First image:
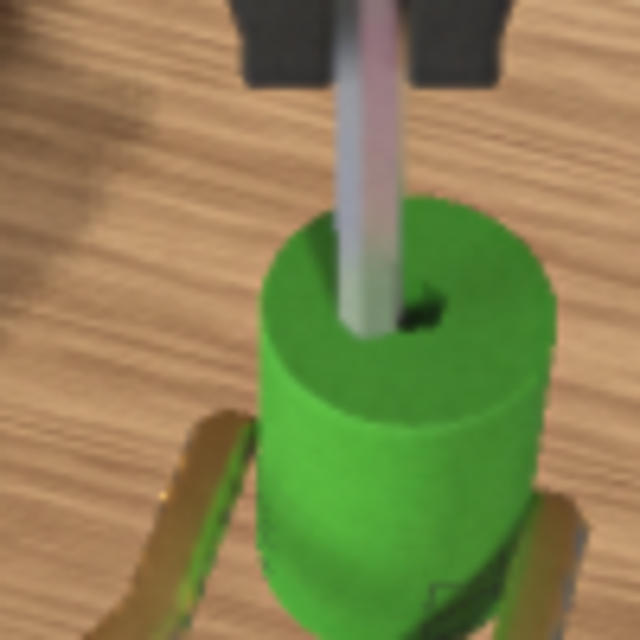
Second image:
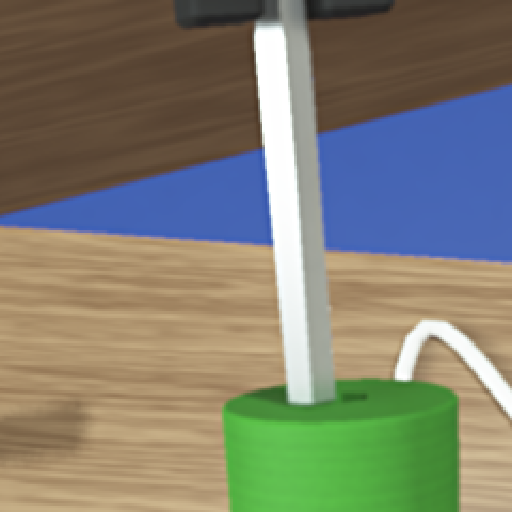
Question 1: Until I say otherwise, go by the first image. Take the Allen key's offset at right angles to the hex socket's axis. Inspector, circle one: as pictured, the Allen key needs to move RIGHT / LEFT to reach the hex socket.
Right
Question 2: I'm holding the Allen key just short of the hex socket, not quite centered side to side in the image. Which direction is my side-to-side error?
Leftward.
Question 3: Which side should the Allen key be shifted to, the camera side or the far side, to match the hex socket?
The far side, 1.3 mm.
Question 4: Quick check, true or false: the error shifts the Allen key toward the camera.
True
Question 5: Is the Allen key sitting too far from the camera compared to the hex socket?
No
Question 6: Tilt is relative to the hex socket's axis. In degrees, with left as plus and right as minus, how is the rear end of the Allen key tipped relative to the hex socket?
+2°
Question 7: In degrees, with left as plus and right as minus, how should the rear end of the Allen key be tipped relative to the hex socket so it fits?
-2°
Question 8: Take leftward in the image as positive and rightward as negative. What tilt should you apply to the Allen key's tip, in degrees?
2°
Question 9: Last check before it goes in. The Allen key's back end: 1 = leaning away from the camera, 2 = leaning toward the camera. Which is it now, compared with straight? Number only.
2
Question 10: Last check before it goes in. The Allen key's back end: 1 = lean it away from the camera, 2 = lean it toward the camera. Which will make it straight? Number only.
1
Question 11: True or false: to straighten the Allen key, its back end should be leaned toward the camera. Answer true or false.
false
